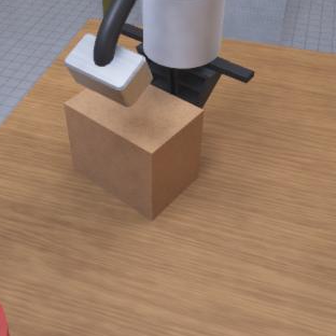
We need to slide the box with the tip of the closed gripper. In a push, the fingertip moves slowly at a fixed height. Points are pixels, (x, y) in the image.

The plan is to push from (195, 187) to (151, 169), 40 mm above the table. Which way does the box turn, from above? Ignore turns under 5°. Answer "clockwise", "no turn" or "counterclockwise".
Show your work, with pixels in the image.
In the image, it goes mostly left.
The center of mass is at (134, 141).
The push's line passes below the center of mass.
Pushing left, below the center of mass, turns it clockwise.
Answer: clockwise
